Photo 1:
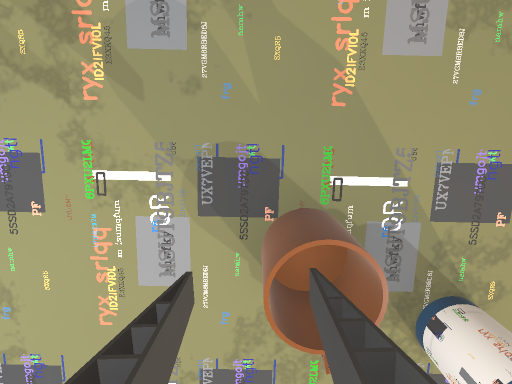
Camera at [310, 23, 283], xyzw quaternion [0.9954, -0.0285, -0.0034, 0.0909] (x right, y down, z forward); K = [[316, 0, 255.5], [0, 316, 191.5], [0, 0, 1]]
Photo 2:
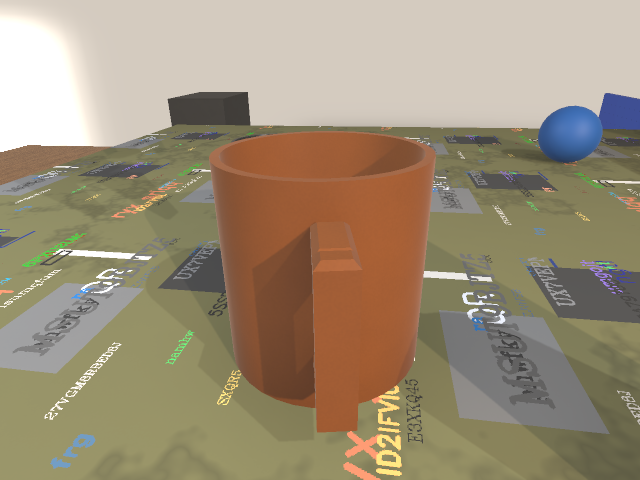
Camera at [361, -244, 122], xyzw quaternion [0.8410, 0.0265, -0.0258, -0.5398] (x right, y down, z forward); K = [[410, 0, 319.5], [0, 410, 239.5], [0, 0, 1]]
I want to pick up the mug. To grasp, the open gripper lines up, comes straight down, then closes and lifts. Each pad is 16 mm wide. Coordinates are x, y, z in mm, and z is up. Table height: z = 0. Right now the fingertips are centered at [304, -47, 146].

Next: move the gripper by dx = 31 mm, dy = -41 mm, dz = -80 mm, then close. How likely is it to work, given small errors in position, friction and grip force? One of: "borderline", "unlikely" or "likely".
borderline

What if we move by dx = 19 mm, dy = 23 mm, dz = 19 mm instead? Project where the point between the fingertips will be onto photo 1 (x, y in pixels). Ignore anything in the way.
[294, 251]

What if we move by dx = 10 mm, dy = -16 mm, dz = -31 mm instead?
[271, 285]

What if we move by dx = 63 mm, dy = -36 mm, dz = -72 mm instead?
[344, 280]

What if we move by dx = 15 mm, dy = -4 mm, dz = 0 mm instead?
[283, 290]
